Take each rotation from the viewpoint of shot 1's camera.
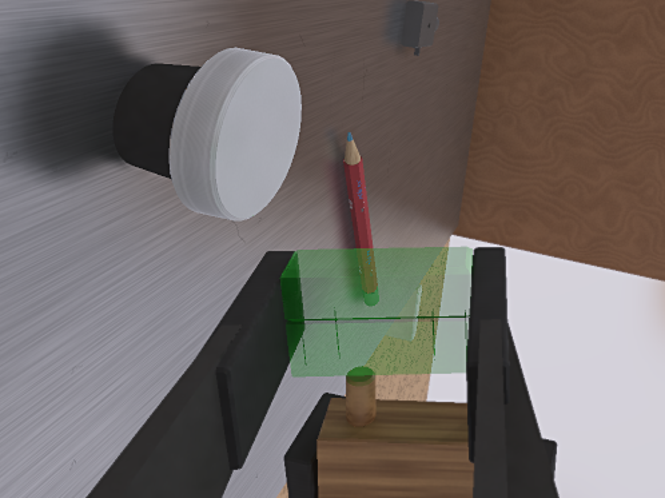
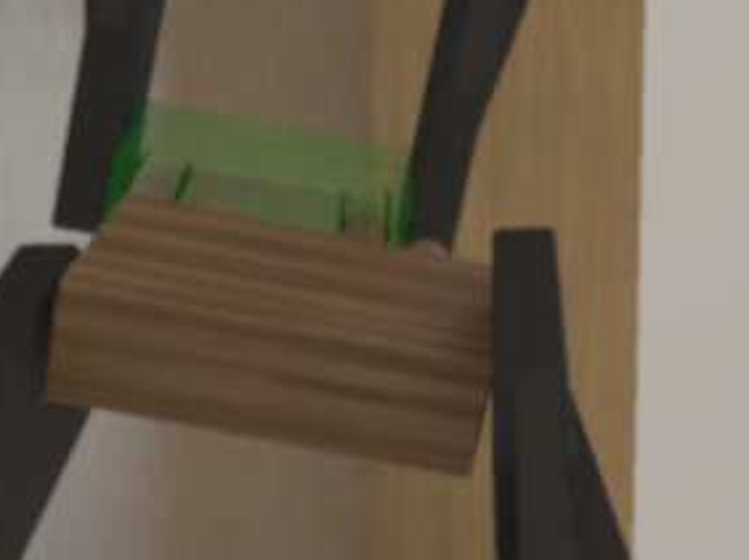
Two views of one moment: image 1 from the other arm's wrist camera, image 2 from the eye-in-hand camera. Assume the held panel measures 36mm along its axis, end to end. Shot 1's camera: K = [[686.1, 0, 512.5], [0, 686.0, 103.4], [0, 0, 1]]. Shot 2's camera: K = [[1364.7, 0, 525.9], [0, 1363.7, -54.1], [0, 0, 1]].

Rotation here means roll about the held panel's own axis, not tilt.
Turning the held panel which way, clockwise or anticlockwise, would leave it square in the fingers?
Clockwise
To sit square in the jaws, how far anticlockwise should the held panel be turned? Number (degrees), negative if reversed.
-14
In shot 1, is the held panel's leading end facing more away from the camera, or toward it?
Toward
